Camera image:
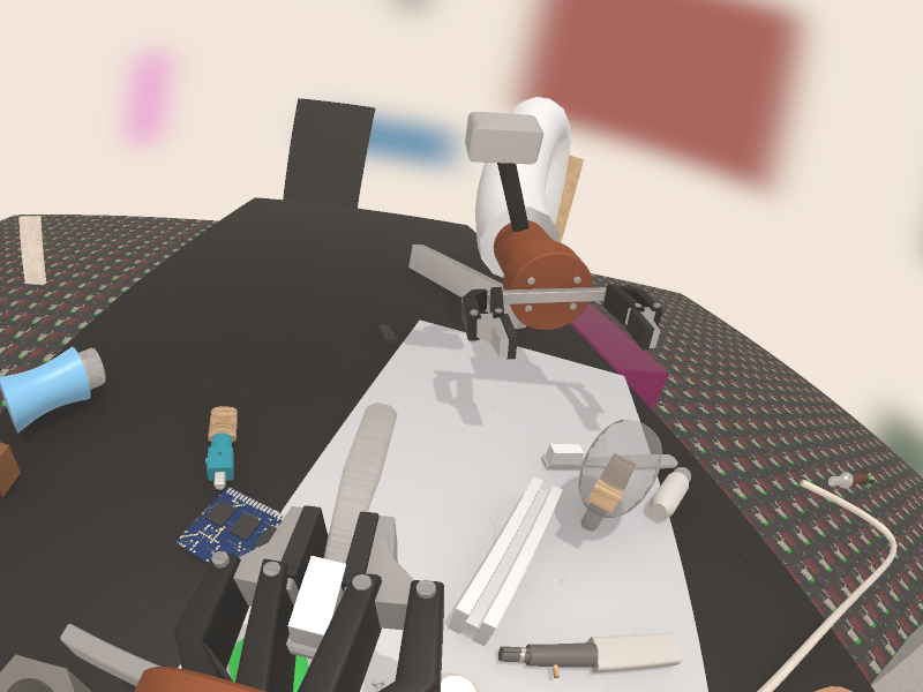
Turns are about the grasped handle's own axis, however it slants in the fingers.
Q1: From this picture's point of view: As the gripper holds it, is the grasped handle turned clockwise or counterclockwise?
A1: clockwise
